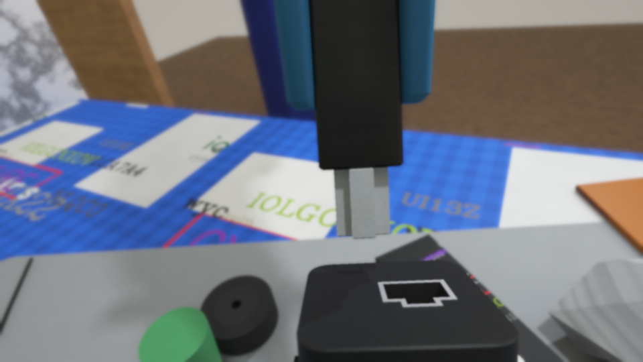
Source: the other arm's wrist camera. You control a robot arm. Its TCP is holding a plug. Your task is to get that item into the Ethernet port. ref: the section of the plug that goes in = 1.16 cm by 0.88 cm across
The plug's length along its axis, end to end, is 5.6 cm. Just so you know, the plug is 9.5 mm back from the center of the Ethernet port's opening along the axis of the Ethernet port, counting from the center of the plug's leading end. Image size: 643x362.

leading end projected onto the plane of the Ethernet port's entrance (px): [364, 271]

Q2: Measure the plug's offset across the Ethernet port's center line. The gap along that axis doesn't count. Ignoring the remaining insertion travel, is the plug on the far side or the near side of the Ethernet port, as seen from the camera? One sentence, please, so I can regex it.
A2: It is on the far side.
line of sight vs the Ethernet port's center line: 65 degrees
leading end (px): [362, 231]
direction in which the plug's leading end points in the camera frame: [0.06, 0.99, 0.14]
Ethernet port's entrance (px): [415, 290]
